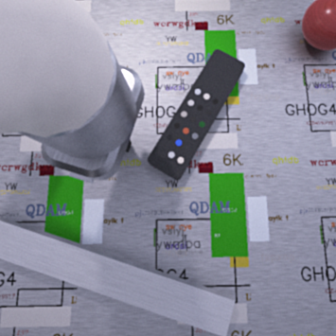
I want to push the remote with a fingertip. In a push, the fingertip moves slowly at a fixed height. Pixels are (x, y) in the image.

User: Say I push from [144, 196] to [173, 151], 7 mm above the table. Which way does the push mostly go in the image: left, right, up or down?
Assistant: up

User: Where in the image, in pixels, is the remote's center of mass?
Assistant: [197, 112]

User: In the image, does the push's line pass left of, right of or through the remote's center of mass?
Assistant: Through it

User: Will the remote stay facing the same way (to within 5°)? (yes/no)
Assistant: yes
